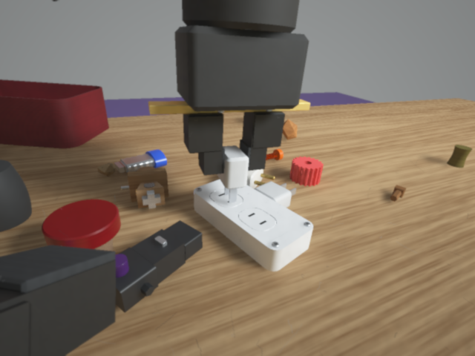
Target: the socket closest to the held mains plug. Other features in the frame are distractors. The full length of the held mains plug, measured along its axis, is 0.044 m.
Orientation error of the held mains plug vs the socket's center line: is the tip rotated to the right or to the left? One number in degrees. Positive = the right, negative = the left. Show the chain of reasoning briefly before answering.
Tip at [230, 198]
30 mm back along its center line: [231, 166]
If it were straight, that would be at [231, 167]
The difference has a component of 0.2 px to the right
At about 1.23 px/mm, that's 0.2 / 1.23 = 0.2 mm
Its back end leans asin(0.2 / 30) = 0° that way
=> 0

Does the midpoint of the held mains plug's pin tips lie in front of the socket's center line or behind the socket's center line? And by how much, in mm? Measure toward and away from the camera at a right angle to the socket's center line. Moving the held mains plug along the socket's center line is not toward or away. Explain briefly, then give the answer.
Tip at [230, 198], socket at [226, 197]
Gap along the axis ≈ 2.0 mm
Pushed straight in, it lands at [230, 200]
Its miss has a component of 2.4 px toward the viewer
Scale that way ≈ 0.61 px/mm
Offset = 2.4 / 0.61 = 3.9 mm
=> in front, 3.9 mm
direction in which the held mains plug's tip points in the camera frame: [-0.06, 0.89, 0.46]
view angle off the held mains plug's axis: 58°
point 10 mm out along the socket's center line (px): [226, 187]
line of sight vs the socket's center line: 58°
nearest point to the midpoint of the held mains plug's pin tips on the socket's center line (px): [226, 195]
